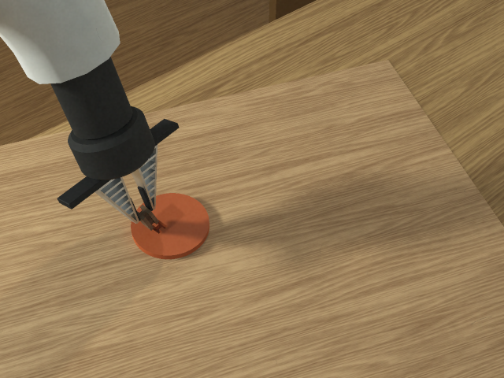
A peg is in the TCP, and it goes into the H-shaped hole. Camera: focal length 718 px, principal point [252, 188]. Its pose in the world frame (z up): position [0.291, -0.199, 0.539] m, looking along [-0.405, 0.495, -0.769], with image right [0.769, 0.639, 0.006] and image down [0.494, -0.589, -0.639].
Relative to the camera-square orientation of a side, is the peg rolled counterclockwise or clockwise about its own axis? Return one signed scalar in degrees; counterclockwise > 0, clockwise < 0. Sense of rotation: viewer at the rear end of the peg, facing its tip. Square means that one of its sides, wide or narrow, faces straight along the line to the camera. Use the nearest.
12
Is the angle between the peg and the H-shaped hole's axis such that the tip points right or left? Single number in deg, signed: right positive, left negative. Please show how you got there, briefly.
Tip at [151, 222]
20 mm back along its center line: [144, 214]
If it were straight, that would be at [148, 210]
The difference has a component of 5.0 px left
At about 1.08 px/mm, that's 5.0 / 1.08 = 4.6 mm
Its rear end leans asin(4.6 / 20) = 13° that way, so its tip points right
=> 13
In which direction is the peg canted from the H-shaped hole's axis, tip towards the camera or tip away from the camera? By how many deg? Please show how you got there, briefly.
Tip at [151, 222]
20 mm back along its center line: [144, 214]
If it were straight, that would be at [148, 210]
The difference has a component of 3.3 px towards the camera
At about 0.84 px/mm, that's 3.3 / 0.84 = 3.9 mm
Its rear end leans asin(3.9 / 20) = 11° that way, so its tip points away from the camera
=> away, 11°
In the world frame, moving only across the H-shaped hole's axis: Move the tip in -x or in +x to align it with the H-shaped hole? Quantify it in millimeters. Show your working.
Move right ≈ 6.8 mm, along [0.62, 0.79, 0.00]
Move away from the camera ≈ -0.6 mm, along [-0.79, 0.62, 0.00]
x: 6.8 × 0.62 + -0.6 × -0.79 = 4.7 mm
=> +x, 4.7 mm
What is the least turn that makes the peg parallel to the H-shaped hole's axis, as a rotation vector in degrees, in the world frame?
[-18, -1, 0]
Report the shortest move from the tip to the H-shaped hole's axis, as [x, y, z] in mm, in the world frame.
[4.6, 4.9, 0.0]
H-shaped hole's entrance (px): [158, 226]
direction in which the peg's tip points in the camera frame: [0.18, 0.42, 0.89]
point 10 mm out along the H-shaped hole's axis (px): [157, 220]
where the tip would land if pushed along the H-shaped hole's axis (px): [151, 227]
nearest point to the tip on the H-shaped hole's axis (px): [158, 222]
